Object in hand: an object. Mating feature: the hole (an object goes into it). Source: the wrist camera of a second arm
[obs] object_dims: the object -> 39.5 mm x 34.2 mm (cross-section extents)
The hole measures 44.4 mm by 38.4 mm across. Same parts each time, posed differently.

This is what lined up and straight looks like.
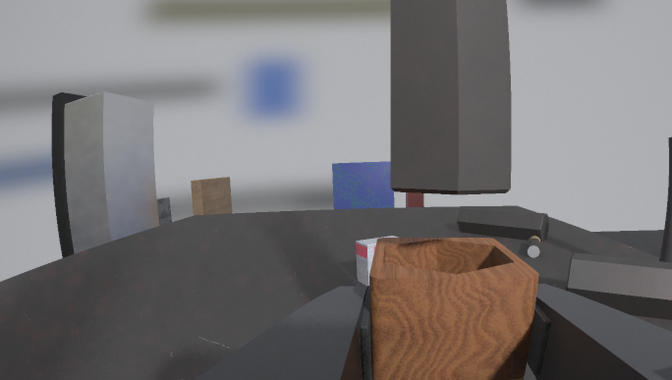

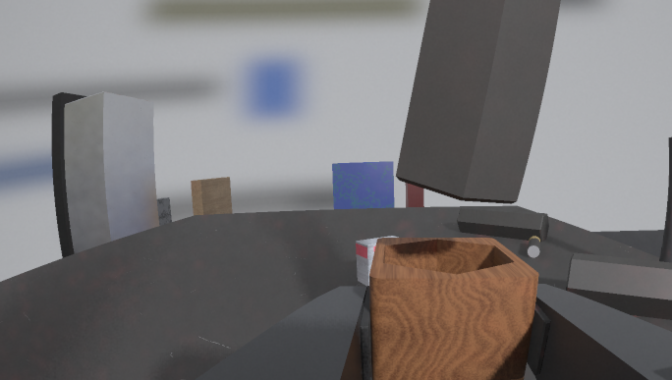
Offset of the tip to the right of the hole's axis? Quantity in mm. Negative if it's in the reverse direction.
+2
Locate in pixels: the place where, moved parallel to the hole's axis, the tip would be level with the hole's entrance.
(451, 256)
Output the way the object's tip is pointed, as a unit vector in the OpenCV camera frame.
[-0.18, 0.92, 0.35]

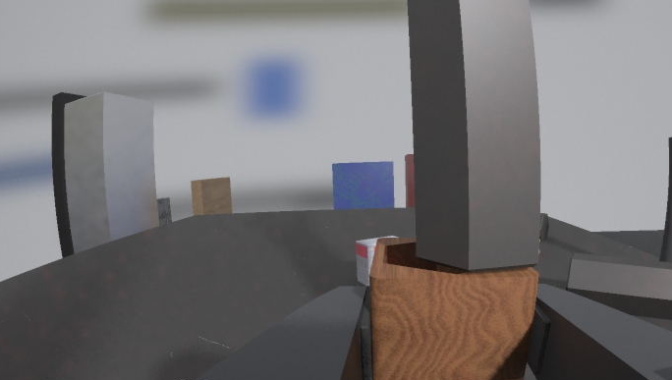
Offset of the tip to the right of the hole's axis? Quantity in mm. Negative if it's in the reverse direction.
+11
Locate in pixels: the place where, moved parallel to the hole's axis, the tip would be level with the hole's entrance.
(481, 259)
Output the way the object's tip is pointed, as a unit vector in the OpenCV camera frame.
[0.03, 0.98, 0.18]

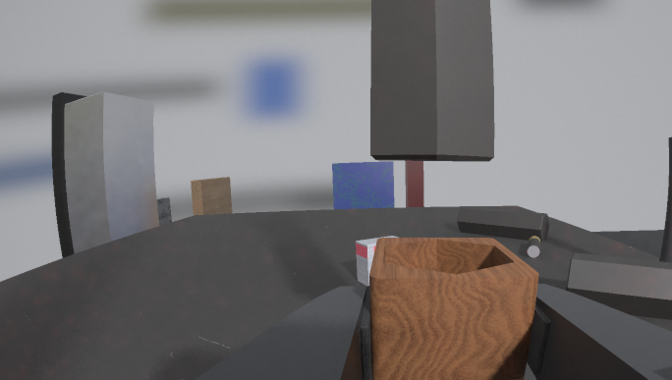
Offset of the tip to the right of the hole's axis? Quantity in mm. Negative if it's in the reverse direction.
-5
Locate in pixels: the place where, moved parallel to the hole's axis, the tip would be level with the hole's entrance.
(429, 254)
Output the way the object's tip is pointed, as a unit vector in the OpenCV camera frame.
[0.00, 0.98, 0.19]

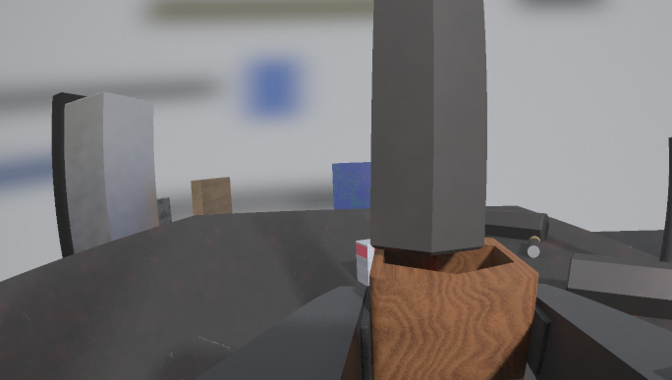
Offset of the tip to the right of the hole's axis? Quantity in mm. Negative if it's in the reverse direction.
-7
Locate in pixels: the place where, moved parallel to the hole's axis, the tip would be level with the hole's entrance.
(425, 249)
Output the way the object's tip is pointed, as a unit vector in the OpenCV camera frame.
[-0.01, 0.99, 0.16]

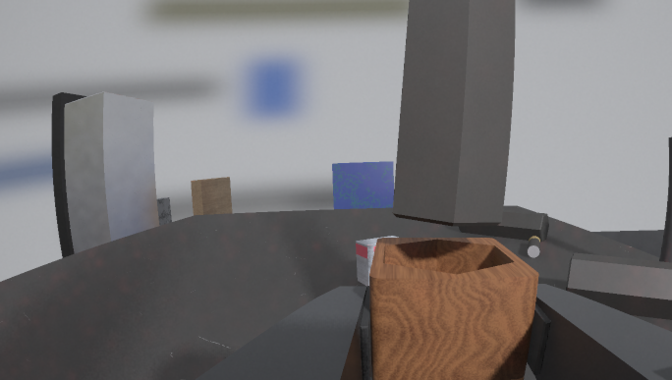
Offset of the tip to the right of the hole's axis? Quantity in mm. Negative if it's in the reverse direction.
-1
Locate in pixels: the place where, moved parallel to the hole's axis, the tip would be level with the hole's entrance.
(443, 247)
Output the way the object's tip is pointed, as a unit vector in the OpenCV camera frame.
[-0.08, 0.98, 0.19]

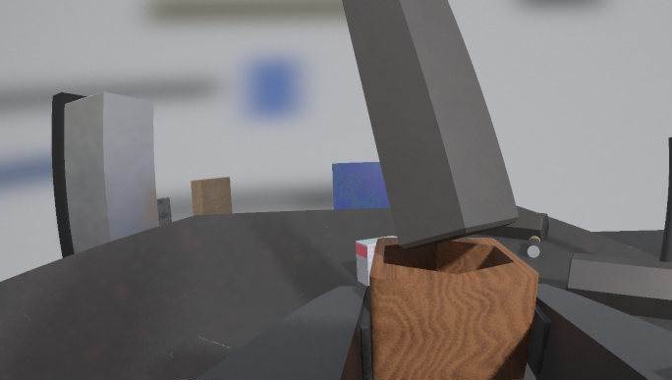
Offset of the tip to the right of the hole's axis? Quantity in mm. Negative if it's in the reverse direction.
+4
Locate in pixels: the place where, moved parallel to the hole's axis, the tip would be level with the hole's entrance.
(456, 257)
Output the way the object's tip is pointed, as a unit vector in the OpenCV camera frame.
[0.22, 0.97, -0.07]

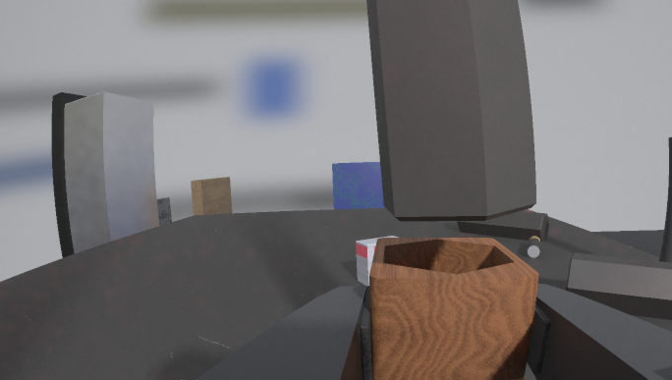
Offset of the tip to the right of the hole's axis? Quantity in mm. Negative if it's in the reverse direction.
+3
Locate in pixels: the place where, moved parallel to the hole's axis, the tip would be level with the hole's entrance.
(454, 273)
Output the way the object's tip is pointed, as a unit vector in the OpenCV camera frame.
[0.08, 0.97, 0.21]
